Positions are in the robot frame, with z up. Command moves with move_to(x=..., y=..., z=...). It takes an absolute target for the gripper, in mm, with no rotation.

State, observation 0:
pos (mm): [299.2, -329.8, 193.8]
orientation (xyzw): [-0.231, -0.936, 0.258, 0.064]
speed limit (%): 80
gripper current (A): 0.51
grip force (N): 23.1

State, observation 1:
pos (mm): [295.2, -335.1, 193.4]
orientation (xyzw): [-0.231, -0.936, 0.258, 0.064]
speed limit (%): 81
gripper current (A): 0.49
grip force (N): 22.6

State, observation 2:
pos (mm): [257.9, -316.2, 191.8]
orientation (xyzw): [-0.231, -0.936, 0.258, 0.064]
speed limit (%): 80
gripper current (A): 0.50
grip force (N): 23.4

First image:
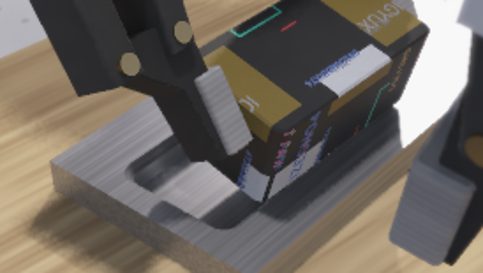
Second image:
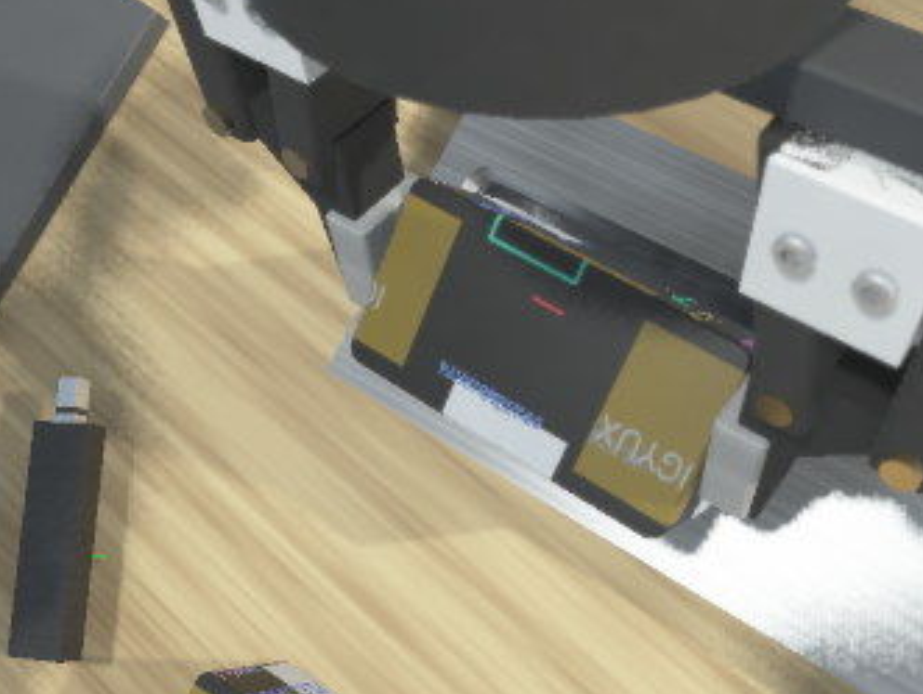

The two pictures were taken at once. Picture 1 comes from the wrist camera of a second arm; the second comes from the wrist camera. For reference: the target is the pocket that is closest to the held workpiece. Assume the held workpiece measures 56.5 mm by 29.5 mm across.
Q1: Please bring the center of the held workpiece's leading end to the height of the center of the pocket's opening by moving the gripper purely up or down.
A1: move_to(x=257.9, y=-316.2, z=186.7)

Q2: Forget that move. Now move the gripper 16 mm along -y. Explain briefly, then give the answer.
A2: Now at [257.9, -316.2, 191.8]
Move by [0.0, -16.0, 0.0]
x: 257.9 + 0.0 = 257.9
y: -316.2 - 16.0 = -332.2
z: 191.8 + 0.0 = 191.8
=> move_to(x=257.9, y=-332.2, z=191.8)

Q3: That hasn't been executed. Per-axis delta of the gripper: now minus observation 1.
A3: [-37.3, 18.9, -1.6]
